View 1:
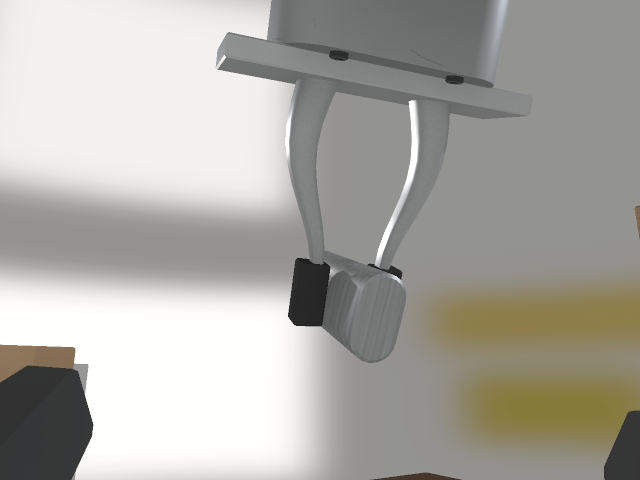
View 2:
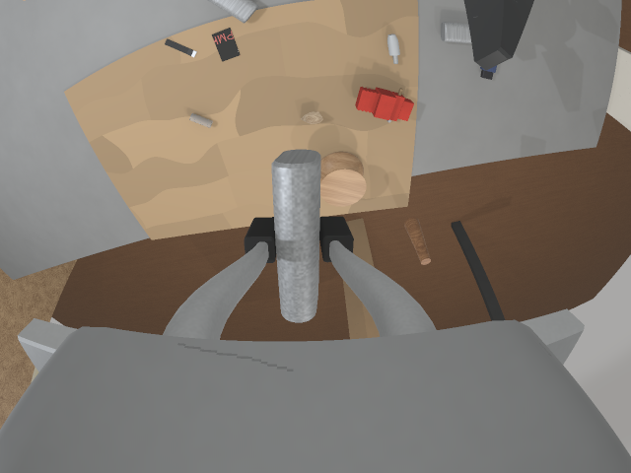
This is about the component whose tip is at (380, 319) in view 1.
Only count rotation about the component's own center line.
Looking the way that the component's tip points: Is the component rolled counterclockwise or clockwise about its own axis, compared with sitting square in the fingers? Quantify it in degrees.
7 degrees counterclockwise
